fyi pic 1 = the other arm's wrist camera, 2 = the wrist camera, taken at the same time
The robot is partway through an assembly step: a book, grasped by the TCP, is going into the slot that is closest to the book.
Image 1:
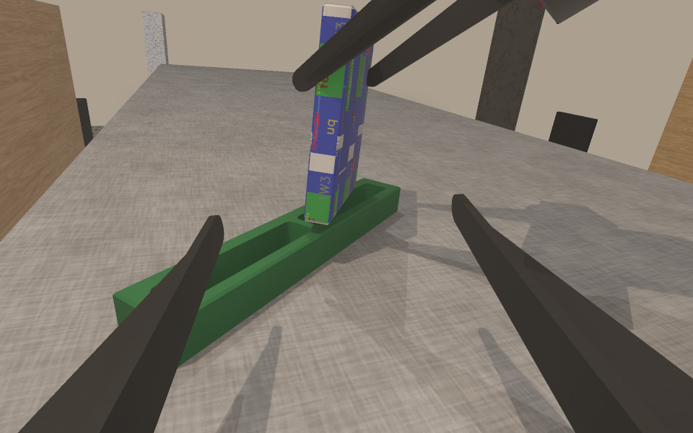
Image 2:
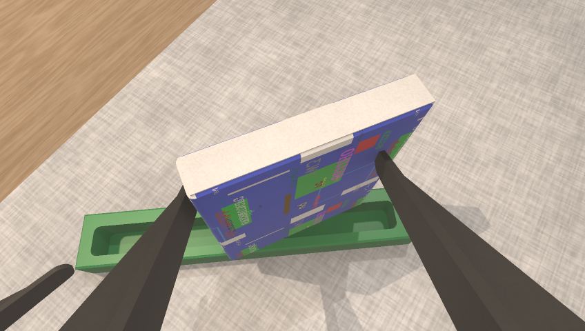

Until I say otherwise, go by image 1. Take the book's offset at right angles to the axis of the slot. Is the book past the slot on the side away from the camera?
No
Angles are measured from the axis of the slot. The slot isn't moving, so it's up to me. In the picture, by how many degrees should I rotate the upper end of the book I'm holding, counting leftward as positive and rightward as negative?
2°
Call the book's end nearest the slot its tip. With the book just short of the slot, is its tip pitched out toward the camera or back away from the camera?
Out toward the camera
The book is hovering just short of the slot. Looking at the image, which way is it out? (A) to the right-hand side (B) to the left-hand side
B
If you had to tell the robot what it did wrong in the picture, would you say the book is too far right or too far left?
I'd say it's too far left.
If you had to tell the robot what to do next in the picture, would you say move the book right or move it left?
I'd say move it right.
